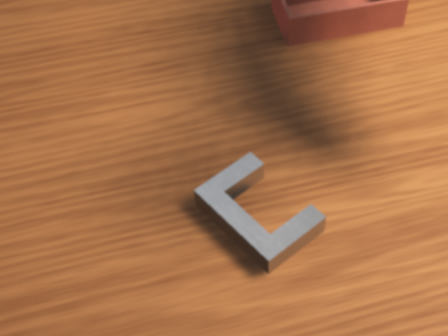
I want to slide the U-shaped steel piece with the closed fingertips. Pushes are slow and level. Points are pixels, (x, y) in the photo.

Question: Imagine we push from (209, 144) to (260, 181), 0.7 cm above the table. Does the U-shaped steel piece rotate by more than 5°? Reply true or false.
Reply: true
